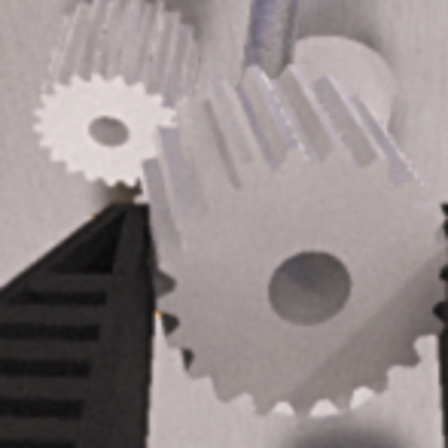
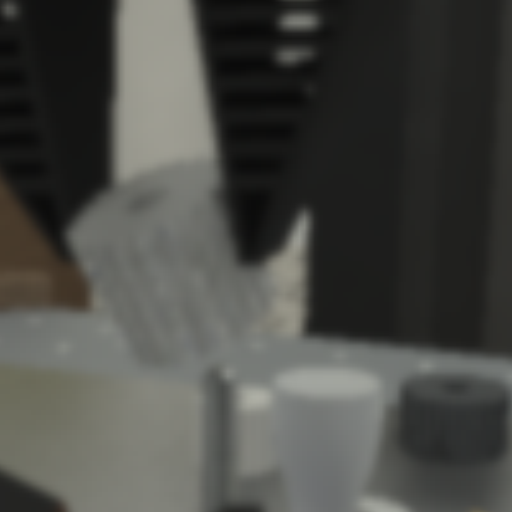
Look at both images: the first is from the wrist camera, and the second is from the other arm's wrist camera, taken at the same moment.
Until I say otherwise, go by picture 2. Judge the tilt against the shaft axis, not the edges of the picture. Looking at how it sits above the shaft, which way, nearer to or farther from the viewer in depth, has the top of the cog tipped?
Toward the viewer

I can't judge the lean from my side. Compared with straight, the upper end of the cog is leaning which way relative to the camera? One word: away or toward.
toward

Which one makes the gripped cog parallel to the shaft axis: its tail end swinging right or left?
Right

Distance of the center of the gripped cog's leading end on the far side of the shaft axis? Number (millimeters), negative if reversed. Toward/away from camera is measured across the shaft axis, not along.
-1.8
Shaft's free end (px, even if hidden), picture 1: [256, 151]
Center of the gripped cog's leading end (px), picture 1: [267, 189]
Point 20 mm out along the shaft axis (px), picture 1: [233, 320]
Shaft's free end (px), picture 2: [219, 367]
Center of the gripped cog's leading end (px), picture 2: [200, 319]
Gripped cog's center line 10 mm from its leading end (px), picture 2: [173, 258]
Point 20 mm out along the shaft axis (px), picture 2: [221, 226]
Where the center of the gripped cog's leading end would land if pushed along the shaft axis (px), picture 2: [200, 370]
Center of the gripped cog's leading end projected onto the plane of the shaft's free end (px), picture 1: [274, 130]
